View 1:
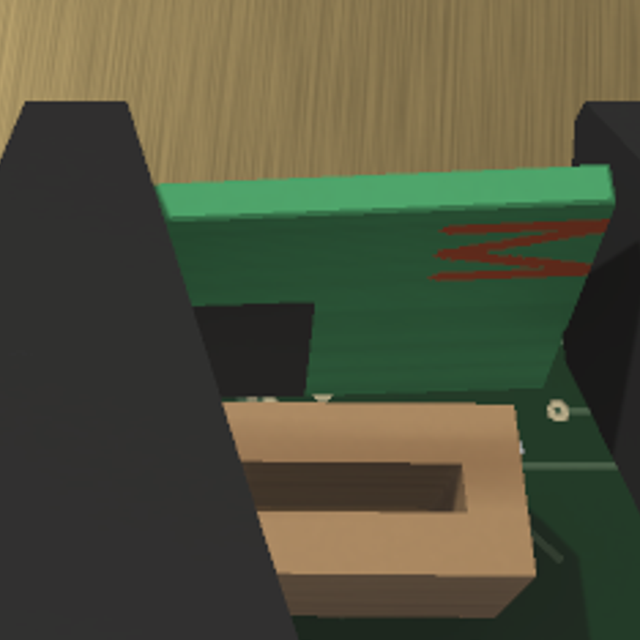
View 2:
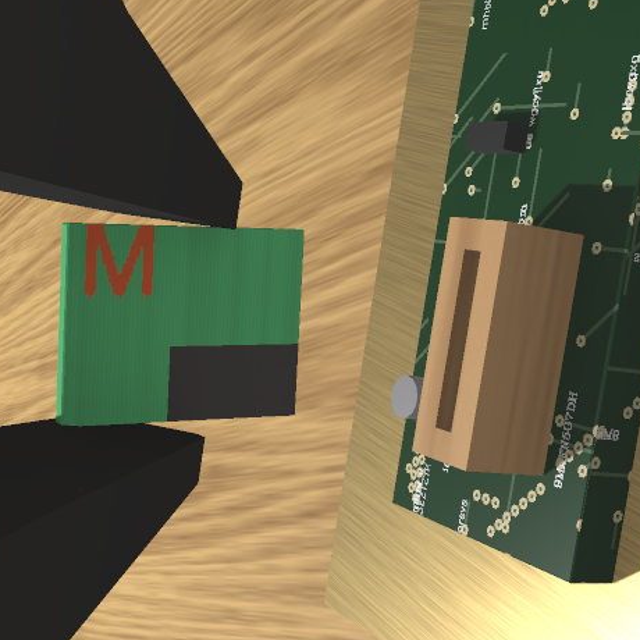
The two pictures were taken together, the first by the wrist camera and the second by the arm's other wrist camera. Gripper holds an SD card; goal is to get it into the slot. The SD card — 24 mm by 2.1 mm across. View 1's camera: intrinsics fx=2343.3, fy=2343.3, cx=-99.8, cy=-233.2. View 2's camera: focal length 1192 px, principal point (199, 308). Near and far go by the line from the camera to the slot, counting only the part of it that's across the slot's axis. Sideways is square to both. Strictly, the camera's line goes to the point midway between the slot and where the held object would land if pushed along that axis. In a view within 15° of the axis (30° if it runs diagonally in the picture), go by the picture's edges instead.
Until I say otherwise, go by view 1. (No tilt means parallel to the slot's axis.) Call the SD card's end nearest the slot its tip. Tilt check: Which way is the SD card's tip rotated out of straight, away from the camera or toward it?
The tip is rotated 4° away from the camera.
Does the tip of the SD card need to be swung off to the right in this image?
No.
